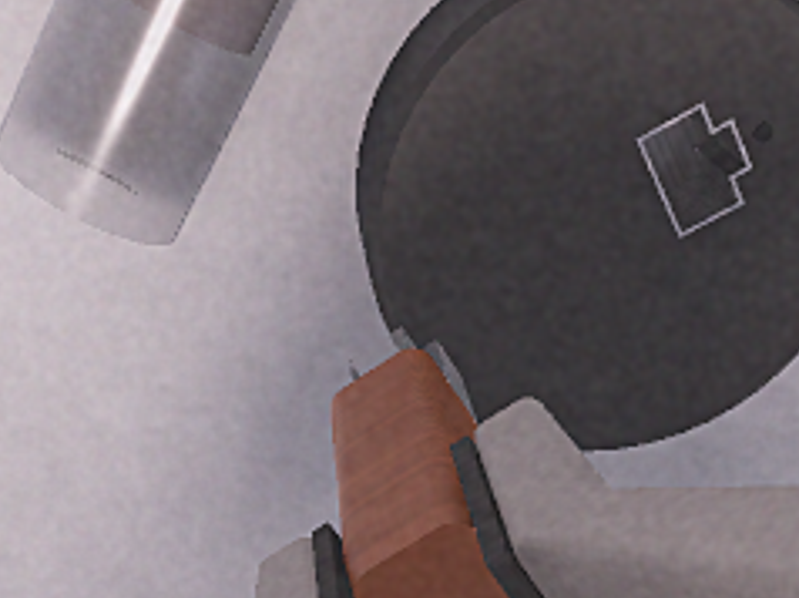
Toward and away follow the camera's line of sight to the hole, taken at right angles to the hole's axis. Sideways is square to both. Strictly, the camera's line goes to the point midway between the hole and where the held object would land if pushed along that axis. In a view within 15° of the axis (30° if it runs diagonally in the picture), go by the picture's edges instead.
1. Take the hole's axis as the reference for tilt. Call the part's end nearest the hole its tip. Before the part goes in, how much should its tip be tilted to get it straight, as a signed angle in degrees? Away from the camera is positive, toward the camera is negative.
-2°
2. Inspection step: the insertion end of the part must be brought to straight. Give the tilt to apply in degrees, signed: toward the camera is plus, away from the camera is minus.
2°
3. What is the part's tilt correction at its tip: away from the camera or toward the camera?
The tip needs 2° toward the camera.
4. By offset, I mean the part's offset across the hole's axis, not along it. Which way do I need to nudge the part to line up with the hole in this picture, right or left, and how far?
Right, 37.5 mm
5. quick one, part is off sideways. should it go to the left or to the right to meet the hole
to the right
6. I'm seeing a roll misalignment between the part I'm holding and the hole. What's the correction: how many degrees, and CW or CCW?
5° CW
